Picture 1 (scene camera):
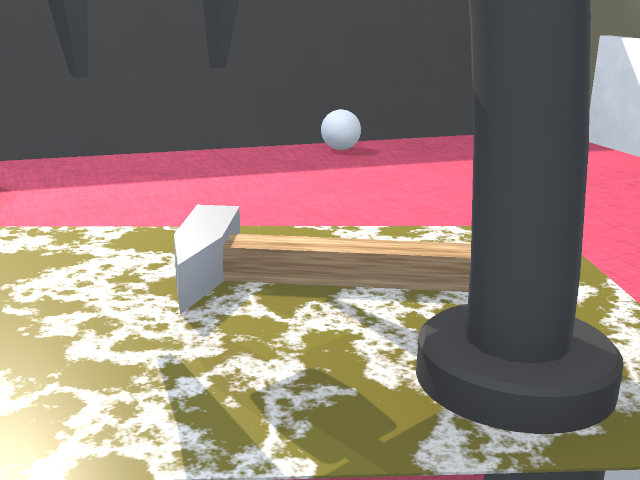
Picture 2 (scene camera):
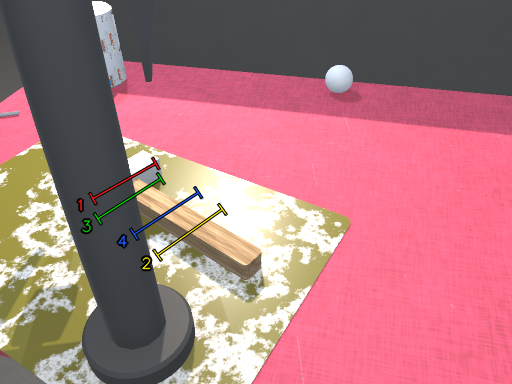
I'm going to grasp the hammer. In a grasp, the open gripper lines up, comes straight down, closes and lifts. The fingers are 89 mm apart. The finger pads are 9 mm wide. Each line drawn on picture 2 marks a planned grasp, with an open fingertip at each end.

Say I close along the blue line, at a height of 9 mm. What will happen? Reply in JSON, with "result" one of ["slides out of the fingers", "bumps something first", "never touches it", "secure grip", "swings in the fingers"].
{"result": "swings in the fingers"}
